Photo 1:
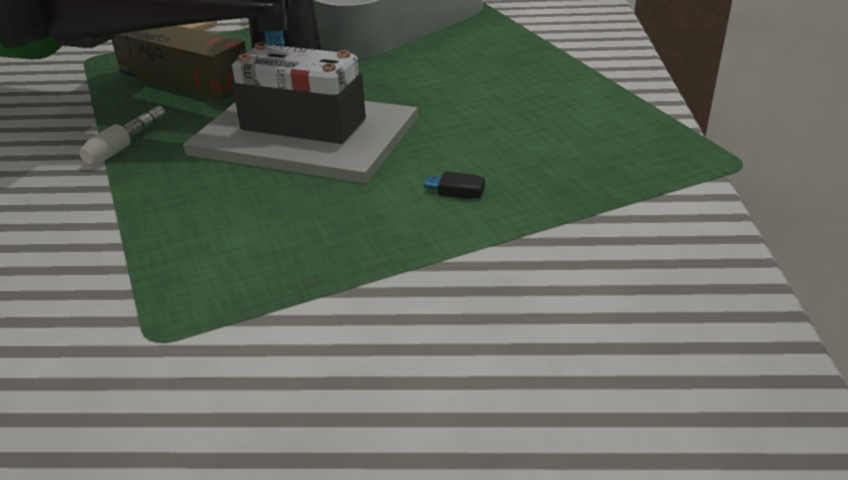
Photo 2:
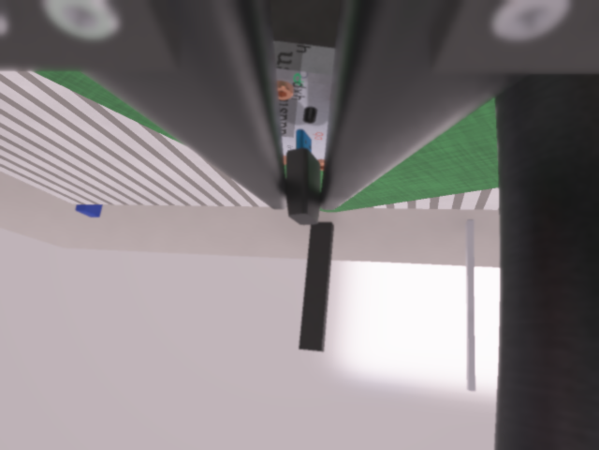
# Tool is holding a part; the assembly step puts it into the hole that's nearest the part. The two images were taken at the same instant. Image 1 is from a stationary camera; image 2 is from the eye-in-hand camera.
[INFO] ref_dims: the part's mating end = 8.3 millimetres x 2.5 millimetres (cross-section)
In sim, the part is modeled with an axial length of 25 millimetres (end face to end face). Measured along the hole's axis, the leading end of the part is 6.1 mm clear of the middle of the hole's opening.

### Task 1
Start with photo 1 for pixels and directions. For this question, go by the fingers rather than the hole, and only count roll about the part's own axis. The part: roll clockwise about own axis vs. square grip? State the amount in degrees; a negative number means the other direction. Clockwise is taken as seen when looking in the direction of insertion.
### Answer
-21
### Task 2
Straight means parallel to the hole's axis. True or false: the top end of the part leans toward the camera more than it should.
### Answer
False
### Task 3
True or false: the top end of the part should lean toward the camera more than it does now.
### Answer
True
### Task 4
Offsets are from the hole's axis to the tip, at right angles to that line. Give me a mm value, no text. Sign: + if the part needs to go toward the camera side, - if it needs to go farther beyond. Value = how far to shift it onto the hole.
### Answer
-1.4
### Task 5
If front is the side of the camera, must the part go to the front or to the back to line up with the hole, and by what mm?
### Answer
To the back, 1.4 mm.
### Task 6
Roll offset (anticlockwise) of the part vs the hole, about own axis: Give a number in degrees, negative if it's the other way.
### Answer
25
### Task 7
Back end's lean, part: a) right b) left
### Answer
a
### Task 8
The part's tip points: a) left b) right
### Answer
a
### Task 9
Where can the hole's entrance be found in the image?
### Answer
(276, 55)
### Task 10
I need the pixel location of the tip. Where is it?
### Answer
(275, 44)
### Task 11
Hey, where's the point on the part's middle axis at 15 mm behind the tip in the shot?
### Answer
(271, 12)
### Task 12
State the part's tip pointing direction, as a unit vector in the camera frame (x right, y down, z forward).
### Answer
[0.01, 0.86, 0.51]
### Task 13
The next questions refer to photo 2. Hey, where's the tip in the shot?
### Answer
(304, 135)
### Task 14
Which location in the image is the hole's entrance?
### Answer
(310, 115)
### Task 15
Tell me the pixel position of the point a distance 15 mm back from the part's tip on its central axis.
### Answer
(303, 183)
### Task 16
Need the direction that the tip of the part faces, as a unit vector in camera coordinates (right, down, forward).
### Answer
[0.01, -0.96, 0.28]
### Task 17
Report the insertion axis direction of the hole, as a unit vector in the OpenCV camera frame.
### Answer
[0.10, -0.96, 0.28]
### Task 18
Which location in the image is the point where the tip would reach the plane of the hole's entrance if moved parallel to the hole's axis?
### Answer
(306, 116)
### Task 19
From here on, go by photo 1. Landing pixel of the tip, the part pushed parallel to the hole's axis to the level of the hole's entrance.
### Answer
(277, 56)
